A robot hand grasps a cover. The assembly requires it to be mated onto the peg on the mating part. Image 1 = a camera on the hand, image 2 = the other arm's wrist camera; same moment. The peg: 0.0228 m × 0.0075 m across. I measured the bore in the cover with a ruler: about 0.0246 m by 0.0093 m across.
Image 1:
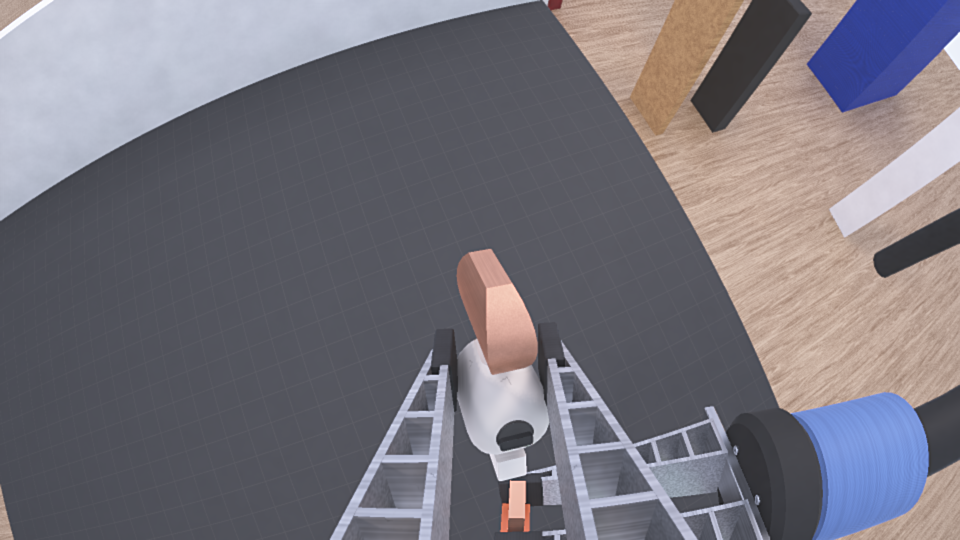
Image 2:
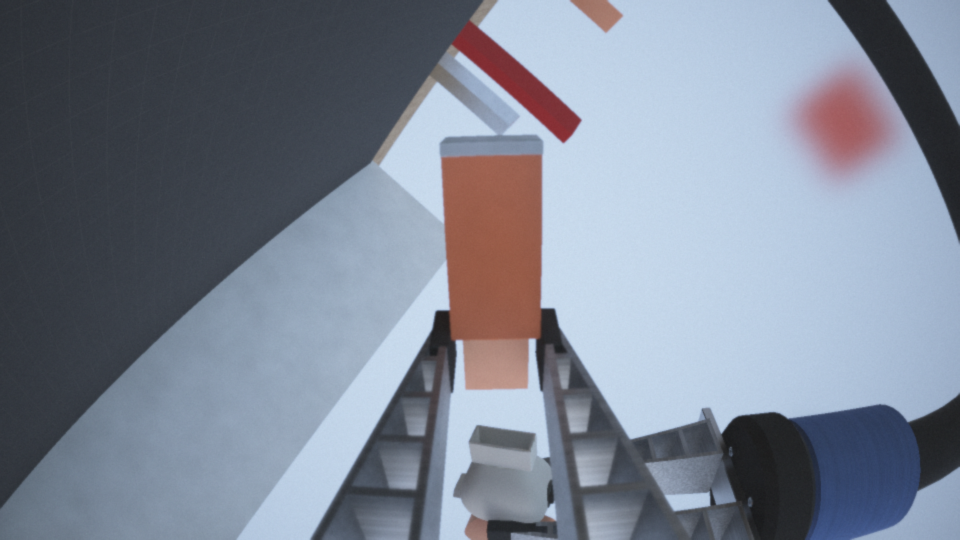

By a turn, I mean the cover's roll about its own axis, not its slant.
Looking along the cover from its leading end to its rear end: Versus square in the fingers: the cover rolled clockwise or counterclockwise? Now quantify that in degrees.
clockwise, 13°
